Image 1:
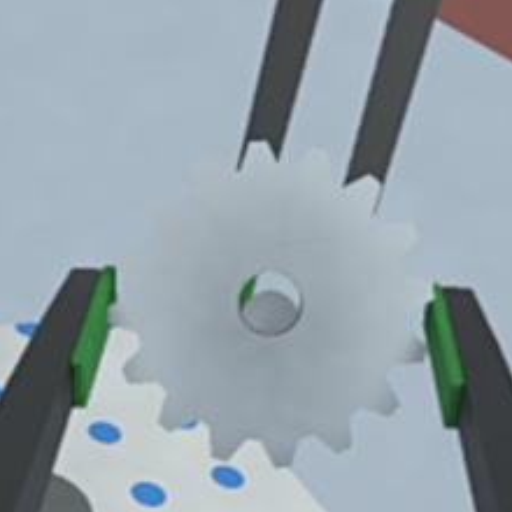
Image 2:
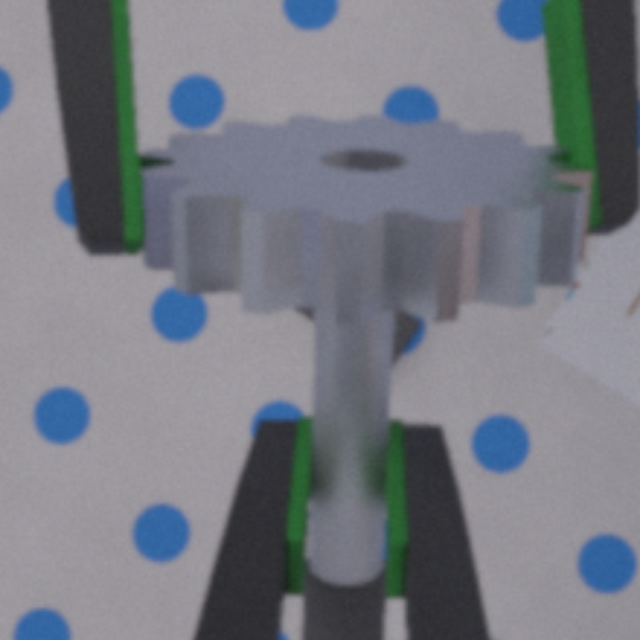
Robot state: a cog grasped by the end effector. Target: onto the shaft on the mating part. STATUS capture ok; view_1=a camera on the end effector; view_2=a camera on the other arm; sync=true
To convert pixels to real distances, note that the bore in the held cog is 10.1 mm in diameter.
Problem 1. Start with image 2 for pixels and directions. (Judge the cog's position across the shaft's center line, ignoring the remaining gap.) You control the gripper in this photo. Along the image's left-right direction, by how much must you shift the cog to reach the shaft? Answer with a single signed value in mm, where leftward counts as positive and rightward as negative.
+0.7 mm
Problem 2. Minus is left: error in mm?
0.7 mm
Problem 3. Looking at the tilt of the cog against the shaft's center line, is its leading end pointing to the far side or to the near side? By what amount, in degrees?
3° to the near side
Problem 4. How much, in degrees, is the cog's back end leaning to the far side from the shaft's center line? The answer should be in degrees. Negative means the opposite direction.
3
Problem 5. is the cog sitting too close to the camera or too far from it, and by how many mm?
too close to the camera, 2.5 mm
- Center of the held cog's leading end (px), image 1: (270, 302)
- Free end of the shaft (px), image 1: (270, 318)
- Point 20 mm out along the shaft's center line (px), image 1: (270, 314)
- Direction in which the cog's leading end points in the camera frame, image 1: [0.02, 0.07, 1.00]
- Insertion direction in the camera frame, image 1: [0.02, 0.13, 0.99]
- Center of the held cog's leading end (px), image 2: (362, 248)
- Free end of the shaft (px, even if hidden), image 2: (356, 256)
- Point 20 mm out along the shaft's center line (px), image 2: (362, 86)
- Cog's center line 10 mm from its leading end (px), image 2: (364, 162)
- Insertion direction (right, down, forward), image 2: [-0.04, 0.91, 0.42]
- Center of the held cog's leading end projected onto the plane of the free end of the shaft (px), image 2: (362, 264)
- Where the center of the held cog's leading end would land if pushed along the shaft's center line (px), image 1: (270, 302)
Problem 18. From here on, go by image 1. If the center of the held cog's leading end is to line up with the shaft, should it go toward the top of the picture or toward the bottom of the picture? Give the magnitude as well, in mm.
2.6 mm down
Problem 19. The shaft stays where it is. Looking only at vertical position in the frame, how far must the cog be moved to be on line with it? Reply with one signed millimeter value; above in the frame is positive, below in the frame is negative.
-2.6 mm
